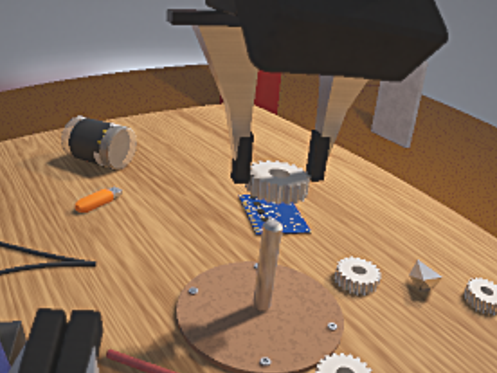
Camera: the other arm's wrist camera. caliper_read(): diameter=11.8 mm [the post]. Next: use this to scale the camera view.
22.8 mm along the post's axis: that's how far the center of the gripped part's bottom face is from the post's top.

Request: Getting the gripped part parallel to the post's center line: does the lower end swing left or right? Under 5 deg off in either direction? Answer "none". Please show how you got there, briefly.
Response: Lower end at [276, 190]
10 mm back along its center line: [278, 173]
If it were straight, that would be at [278, 173]
The difference has a component of 0.3 px right
At about 1.87 px/mm, that's 0.3 / 1.87 = 0.2 mm
Its back end leans asin(0.2 / 10) = 1° that way, so its lower end points left
So: none
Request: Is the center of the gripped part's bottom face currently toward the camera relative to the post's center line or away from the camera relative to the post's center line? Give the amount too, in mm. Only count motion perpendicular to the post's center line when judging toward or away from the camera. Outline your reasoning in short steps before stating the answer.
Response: Lower end at [276, 190], post at [273, 223]
Gap along the axis ≈ 22.8 mm
Pushed straight on, it lands at [271, 226]
Its miss has a component of 3.0 px toward the camera
Scale that way ≈ 0.86 px/mm
Offset = 3.0 / 0.86 = 3.5 mm
So: toward, 3.5 mm
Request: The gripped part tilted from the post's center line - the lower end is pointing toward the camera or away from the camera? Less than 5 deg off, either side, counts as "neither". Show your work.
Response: If it were straight, the gripped part would be seen about 65° from end-on
It's seen about 66° from end-on
Its back end leans 66 - 65 = 1° away from the camera, so its lower end points toward the camera
So: neither
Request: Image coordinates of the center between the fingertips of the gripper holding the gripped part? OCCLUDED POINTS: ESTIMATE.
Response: [278, 179]
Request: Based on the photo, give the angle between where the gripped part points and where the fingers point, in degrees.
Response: 1 deg
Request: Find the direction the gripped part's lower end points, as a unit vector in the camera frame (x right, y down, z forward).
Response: [-0.07, 0.78, 0.62]
